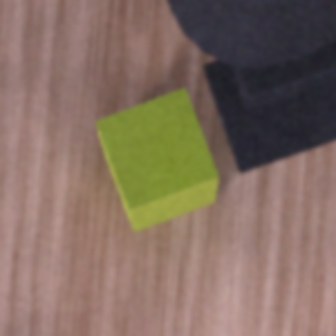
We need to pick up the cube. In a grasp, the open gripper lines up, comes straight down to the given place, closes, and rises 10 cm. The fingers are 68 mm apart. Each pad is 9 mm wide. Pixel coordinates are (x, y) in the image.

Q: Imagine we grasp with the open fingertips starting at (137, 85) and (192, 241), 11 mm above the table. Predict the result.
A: It's held firmly, and lifts cleanly.
